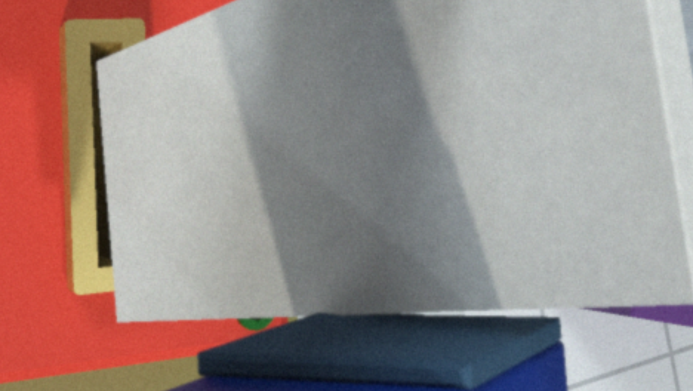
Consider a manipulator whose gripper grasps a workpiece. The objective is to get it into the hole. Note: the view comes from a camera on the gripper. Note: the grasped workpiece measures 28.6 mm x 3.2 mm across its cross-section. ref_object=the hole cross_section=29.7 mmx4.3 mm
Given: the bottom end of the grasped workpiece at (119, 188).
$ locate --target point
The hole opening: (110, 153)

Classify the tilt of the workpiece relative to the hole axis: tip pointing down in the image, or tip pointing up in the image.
Down
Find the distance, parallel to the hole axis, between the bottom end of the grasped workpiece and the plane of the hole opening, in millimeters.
Hard to tell when looking along the axis: about 21 to 38 mm. A side view would help.
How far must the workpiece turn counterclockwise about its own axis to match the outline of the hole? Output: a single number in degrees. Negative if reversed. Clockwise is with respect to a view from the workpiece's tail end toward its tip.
-1
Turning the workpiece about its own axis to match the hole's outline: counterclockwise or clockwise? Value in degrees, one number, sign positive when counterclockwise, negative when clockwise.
-1
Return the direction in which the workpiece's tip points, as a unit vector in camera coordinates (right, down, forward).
[-0.62, 0.22, 0.75]
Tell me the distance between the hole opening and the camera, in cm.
16.2 cm
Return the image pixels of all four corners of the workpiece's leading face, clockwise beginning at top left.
(95, 61), (122, 61), (143, 317), (116, 322)
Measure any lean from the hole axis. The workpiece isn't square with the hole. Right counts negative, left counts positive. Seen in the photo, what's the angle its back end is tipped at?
-14°
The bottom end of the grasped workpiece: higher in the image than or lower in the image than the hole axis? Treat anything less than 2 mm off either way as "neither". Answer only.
Lower
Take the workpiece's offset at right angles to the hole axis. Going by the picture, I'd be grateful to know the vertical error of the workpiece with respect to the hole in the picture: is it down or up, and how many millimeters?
Down, 4.7 mm
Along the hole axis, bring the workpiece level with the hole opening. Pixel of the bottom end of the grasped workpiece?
(81, 188)
